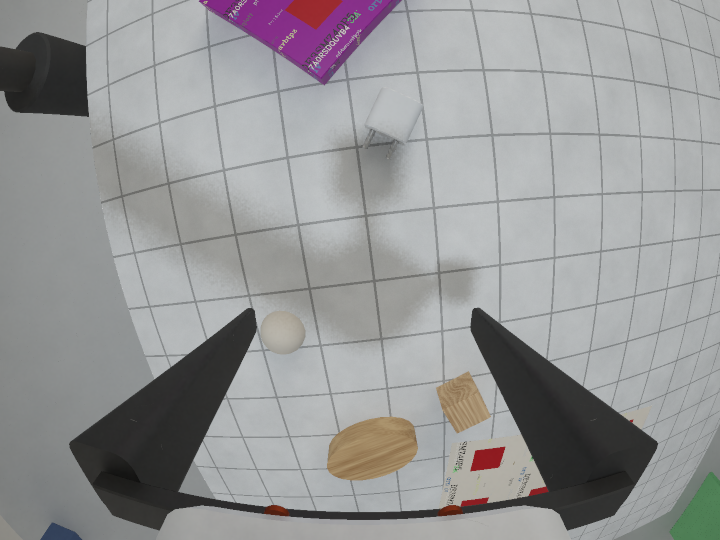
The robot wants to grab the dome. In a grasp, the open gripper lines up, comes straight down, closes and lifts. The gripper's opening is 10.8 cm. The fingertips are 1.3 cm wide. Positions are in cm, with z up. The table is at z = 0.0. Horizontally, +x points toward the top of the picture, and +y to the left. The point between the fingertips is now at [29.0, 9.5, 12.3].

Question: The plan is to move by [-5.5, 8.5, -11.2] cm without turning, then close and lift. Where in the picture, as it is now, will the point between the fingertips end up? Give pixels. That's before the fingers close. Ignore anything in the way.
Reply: [263, 322]

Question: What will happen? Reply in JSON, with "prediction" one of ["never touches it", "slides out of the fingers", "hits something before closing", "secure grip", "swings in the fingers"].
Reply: {"prediction": "slides out of the fingers"}

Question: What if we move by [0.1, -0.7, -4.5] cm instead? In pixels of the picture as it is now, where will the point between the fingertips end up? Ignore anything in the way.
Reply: [374, 287]

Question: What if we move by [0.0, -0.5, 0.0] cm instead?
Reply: [374, 320]

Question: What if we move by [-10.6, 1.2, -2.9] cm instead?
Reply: [345, 438]

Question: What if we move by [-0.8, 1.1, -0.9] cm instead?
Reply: [341, 326]
